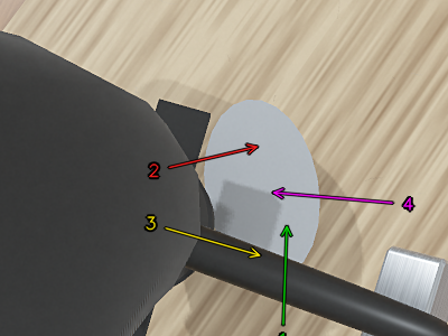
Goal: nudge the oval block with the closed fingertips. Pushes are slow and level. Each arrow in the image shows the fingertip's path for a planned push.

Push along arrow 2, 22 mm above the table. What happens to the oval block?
It slides, and turns clockwise by about 35° (seen from above).
